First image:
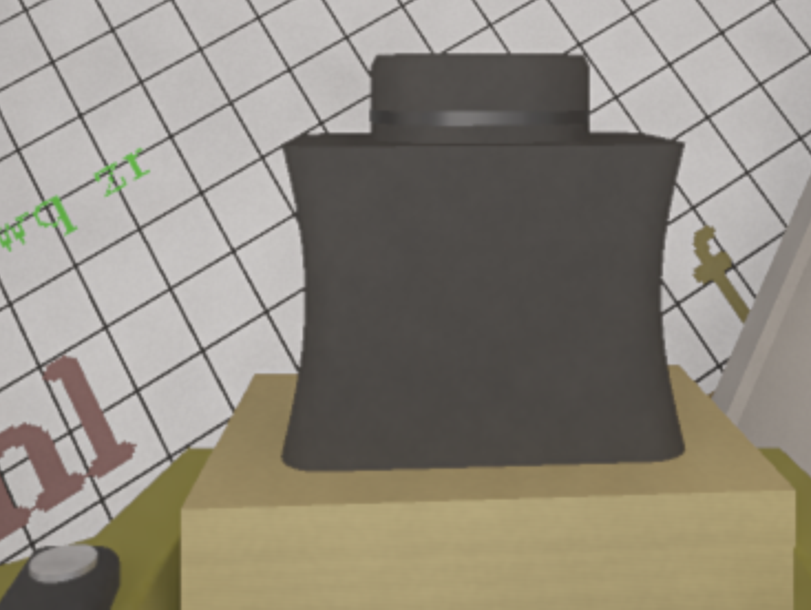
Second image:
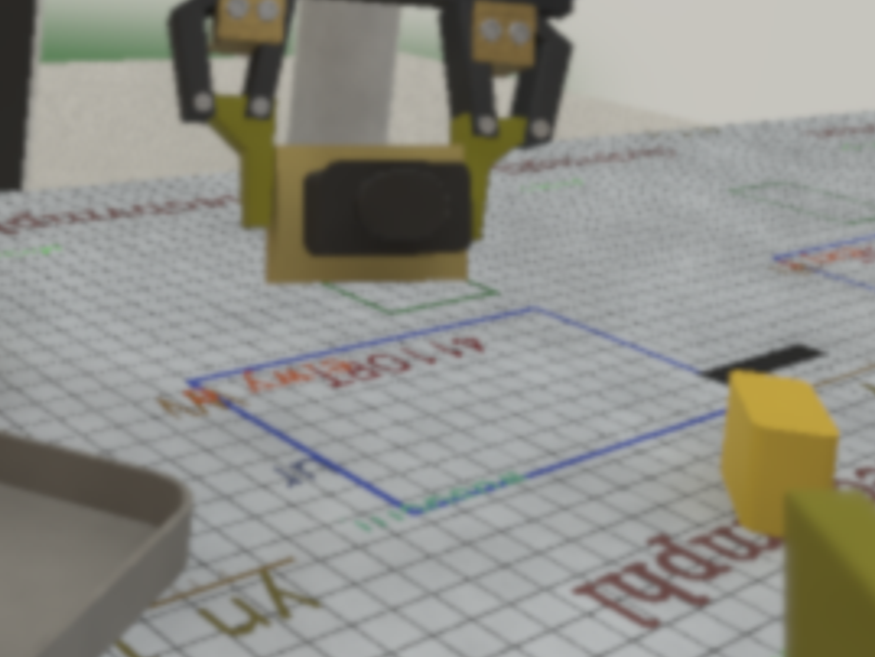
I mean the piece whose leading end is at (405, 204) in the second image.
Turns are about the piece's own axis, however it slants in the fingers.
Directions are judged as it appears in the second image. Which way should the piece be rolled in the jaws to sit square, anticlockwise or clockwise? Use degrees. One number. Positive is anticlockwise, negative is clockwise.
-4
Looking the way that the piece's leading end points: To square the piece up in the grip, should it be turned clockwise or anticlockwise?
Anticlockwise
